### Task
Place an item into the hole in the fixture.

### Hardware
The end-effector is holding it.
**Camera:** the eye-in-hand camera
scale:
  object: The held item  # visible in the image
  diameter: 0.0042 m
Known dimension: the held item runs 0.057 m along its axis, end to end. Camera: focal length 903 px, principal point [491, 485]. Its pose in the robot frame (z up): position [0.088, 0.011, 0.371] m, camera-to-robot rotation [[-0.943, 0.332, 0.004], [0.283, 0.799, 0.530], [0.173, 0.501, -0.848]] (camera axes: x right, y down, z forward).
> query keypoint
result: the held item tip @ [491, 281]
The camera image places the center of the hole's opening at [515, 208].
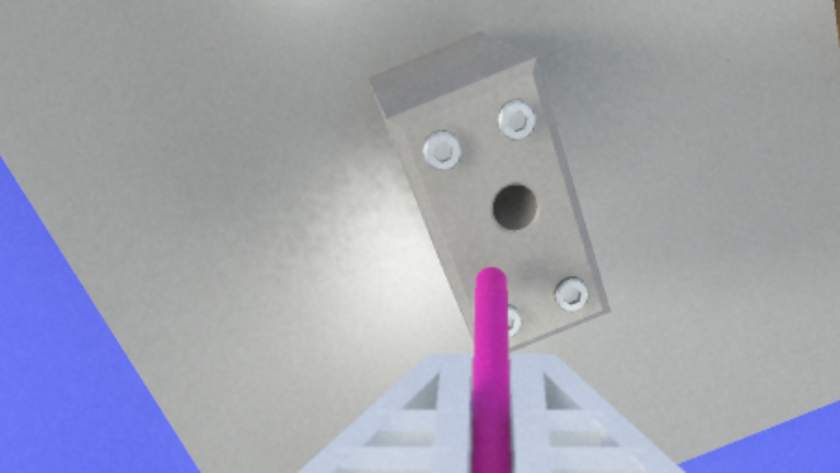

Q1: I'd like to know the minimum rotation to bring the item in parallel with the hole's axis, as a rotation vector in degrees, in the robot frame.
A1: [8, -13, 0]

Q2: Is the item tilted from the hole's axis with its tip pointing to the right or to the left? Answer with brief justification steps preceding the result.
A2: Tip at [491, 281]
30 mm back along its center line: [491, 422]
If it were straight, that would be at [542, 372]
The difference has a component of 48.4 px to the left
At about 9.52 px/mm, that's 48.4 / 9.52 = 5.1 mm
Its back end leans asin(5.1 / 30) = 10° that way, so its tip points to the right
=> right

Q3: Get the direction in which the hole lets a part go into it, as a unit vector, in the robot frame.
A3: [0.00, 0.00, -1.00]

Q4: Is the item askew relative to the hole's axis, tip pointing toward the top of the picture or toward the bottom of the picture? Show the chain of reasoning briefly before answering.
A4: Tip at [491, 281]
30 mm back along its center line: [491, 422]
If it were straight, that would be at [542, 372]
The difference has a component of 50.0 px toward the bottom of the picture
At about 8.81 px/mm, that's 50.0 / 8.81 = 5.7 mm
Its back end leans asin(5.7 / 30) = 11° that way, so its tip points toward the top of the picture
=> up

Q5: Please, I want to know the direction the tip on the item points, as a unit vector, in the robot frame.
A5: [-0.22, -0.13, -0.97]

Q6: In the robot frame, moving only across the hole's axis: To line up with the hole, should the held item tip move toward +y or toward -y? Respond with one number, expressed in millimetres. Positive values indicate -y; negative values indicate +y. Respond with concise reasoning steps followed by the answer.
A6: Move to the right ≈ 3.8 mm, along [-0.96, 0.29, 0.00]
Move toward the bottom of the picture ≈ -8.3 mm, along [0.29, 0.96, 0.00]
y: 3.8 × 0.29 + -8.3 × 0.96 = -6.9 mm
=> 6.9

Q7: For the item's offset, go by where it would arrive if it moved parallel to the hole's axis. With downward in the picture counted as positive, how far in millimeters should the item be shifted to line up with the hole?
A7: -8.3 mm

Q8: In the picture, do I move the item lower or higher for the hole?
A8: Move it higher in the picture.

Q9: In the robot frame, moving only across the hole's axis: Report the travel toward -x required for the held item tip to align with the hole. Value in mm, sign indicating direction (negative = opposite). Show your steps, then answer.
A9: Move to the right ≈ 3.8 mm, along [-0.96, 0.29, 0.00]
Move toward the bottom of the picture ≈ -8.3 mm, along [0.29, 0.96, 0.00]
x: 3.8 × -0.96 + -8.3 × 0.29 = -6.1 mm
=> 6.1

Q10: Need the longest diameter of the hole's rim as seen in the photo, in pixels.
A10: 47

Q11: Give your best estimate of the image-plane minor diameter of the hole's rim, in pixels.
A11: 44

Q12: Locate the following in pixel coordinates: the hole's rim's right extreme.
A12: [537, 207]

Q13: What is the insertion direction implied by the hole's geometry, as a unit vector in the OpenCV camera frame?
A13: [-0.17, -0.50, 0.85]

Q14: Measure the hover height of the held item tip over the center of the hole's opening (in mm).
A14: 3.6

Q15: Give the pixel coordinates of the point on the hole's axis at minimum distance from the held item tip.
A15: [521, 215]

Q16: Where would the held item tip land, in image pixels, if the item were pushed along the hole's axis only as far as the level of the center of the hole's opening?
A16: [486, 273]
